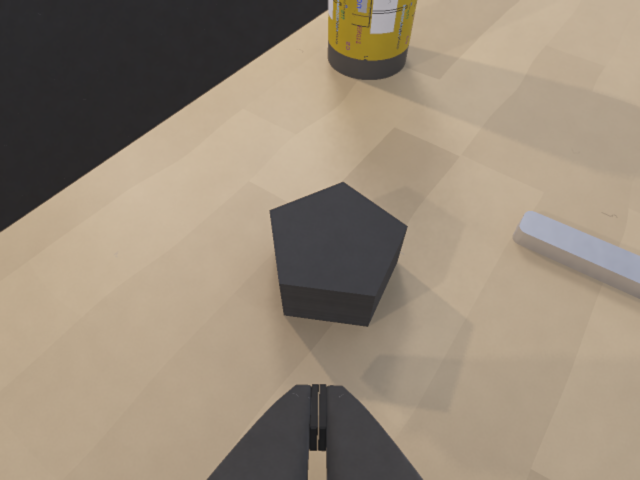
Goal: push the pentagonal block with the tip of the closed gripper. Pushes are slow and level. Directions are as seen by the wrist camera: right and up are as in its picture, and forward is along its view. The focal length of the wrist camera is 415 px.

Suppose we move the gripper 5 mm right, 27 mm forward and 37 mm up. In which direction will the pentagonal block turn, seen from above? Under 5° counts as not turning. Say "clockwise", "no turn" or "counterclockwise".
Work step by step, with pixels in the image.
The push goes from (319, 393) to (330, 280).
In the image, it goes mostly up.
The center of mass is at (333, 254). Projected to the push's height, it's at (334, 245).
The push's line passes through the center of mass.
Pushing up, through the center of mass, slides it with almost no turn.
Answer: no turn

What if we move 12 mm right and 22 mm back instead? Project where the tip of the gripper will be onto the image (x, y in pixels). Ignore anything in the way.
(360, 420)

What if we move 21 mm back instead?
(318, 419)

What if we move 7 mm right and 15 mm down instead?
(338, 438)

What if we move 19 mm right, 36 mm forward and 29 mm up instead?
(361, 296)
